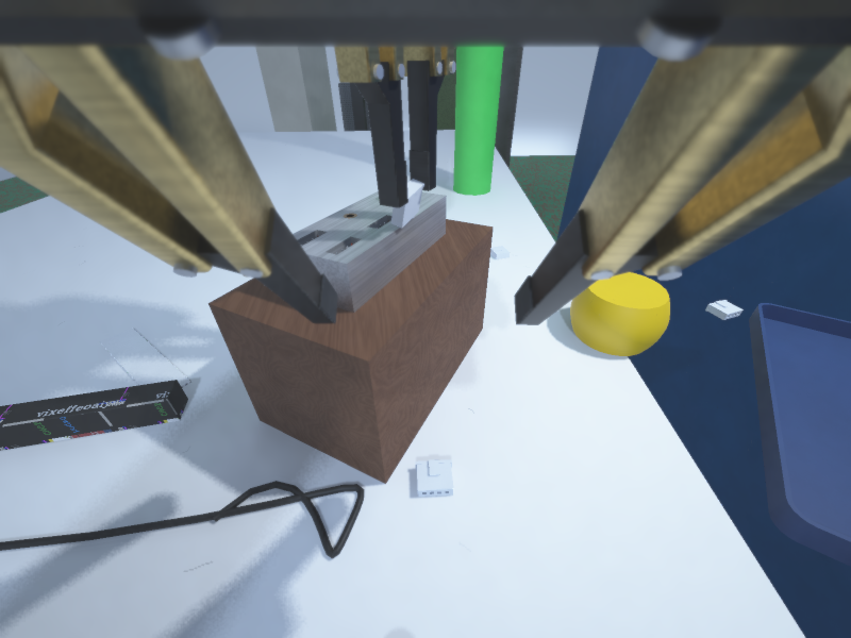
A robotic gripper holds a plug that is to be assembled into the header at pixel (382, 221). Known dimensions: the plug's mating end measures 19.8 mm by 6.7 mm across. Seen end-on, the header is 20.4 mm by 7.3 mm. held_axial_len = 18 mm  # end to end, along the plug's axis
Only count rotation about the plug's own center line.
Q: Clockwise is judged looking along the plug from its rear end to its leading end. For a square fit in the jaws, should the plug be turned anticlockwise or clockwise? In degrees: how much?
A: 4° clockwise
